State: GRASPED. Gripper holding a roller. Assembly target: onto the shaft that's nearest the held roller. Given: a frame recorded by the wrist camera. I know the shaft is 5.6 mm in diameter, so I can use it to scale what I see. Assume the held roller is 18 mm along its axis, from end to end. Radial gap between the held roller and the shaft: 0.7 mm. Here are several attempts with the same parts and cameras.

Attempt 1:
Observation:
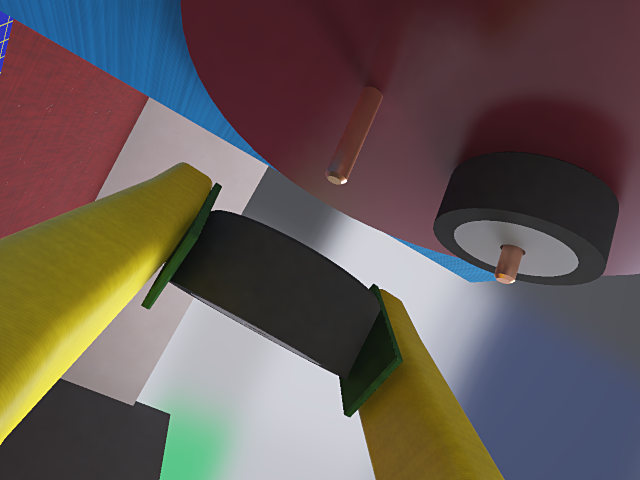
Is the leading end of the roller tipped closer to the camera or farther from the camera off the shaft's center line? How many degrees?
2° closer
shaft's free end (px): (334, 180)

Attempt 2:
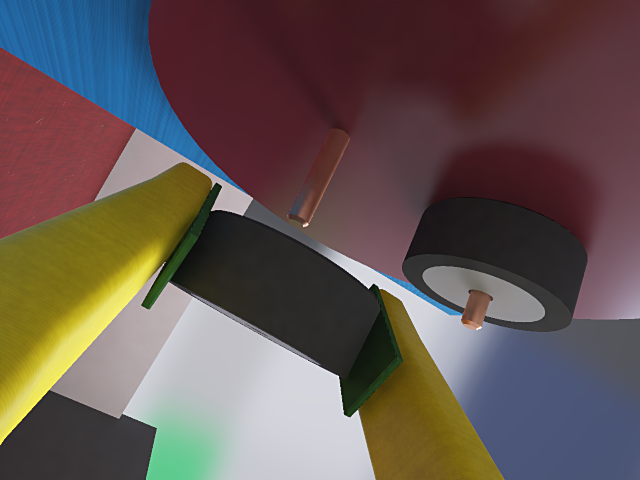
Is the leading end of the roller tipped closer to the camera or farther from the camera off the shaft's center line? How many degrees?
4° closer
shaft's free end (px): (296, 223)

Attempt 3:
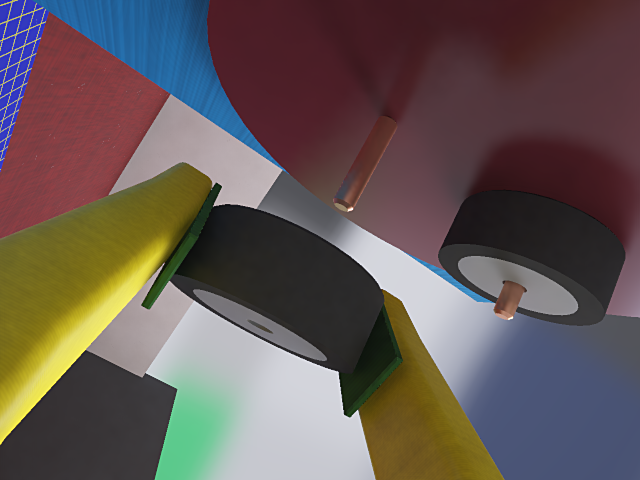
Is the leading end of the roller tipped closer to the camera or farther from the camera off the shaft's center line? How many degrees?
5° farther
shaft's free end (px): (341, 207)

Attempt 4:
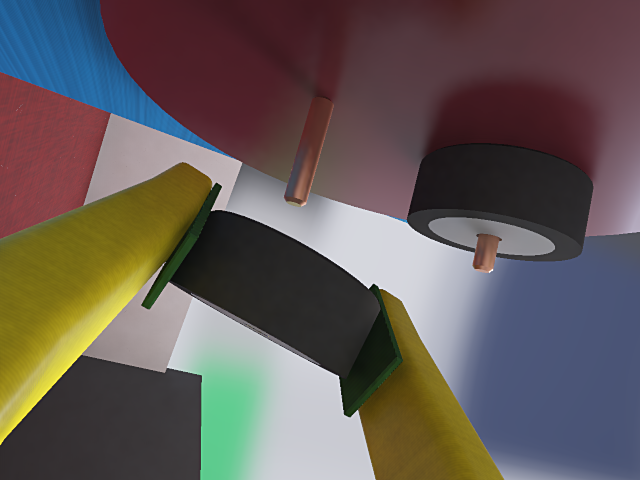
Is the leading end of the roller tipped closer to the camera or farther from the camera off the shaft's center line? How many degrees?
4° farther
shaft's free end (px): (293, 204)

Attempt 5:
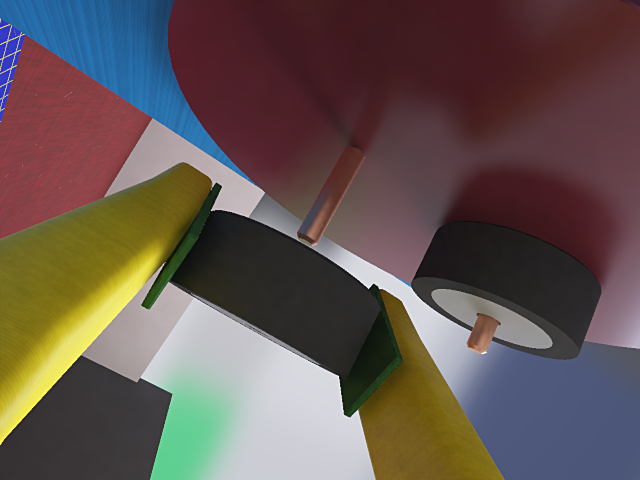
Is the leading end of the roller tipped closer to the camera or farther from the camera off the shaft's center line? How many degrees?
0°
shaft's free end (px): (304, 242)

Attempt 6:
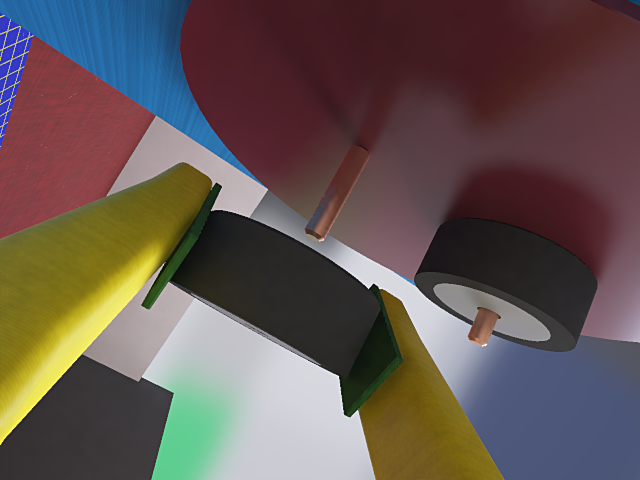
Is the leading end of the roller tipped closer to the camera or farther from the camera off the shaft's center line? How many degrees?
0°
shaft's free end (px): (312, 237)

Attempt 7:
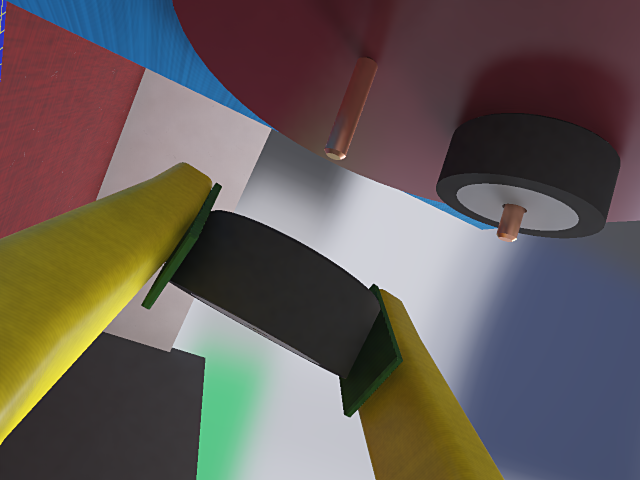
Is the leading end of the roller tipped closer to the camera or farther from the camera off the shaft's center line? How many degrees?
5° farther
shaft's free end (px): (333, 156)

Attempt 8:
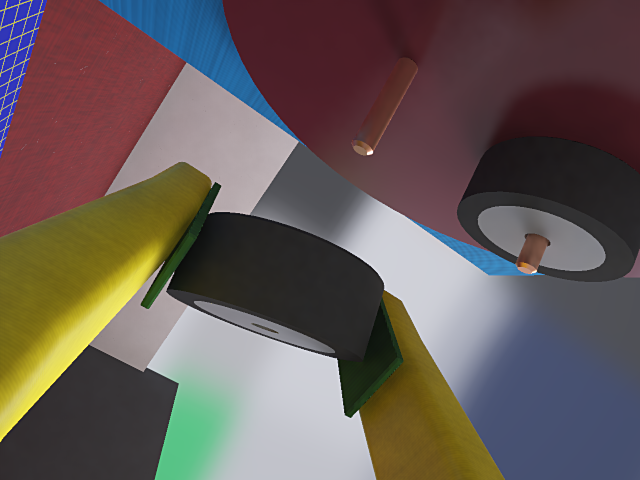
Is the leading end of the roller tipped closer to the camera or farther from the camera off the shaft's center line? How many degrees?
3° farther
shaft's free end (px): (360, 150)
